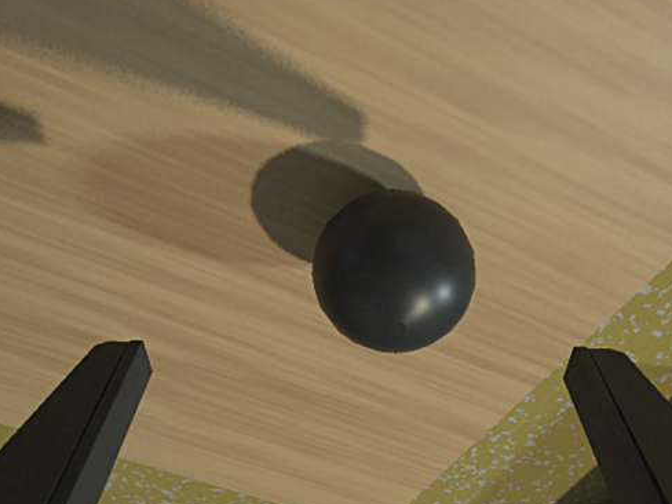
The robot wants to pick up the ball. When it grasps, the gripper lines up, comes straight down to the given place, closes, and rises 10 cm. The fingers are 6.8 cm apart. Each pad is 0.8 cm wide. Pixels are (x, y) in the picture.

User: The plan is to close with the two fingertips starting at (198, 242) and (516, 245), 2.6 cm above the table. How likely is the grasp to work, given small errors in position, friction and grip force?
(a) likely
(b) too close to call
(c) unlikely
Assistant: c
